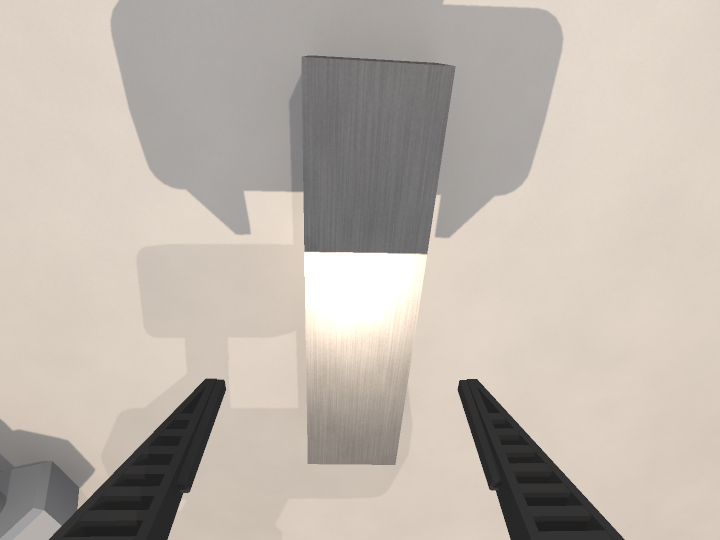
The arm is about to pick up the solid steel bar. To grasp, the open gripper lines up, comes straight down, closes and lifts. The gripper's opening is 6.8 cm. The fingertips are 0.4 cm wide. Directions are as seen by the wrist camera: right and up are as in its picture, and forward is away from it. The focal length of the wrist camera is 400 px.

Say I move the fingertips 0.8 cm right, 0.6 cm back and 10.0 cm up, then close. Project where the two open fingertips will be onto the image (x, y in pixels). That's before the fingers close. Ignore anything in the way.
(248, 27) and (492, 36)

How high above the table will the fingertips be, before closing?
1.1 cm

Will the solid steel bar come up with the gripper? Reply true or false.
false

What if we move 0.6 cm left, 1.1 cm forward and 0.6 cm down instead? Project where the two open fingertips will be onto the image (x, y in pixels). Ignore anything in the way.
(217, 394) and (430, 394)

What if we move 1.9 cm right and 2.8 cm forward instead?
(305, 361) and (492, 362)

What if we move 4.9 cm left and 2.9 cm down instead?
(55, 482) and (291, 480)
